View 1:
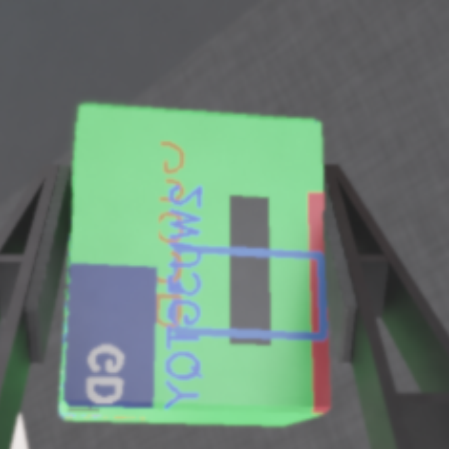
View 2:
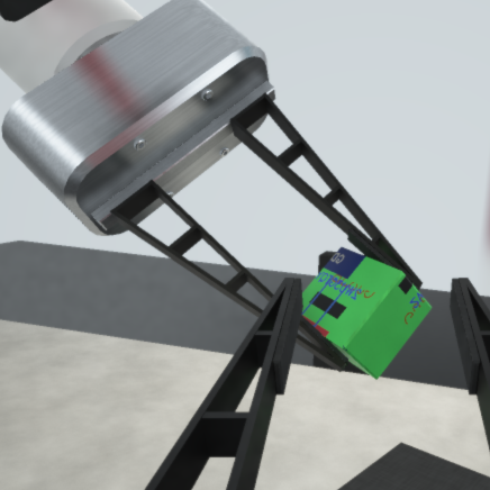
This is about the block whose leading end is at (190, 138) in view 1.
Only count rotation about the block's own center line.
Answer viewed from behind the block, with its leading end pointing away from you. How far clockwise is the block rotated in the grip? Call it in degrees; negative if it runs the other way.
9
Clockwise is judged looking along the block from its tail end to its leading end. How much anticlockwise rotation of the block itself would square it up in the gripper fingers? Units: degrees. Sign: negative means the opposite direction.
9
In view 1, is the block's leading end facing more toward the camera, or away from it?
Away
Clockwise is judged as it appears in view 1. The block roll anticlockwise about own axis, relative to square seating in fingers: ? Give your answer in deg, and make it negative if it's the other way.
-9
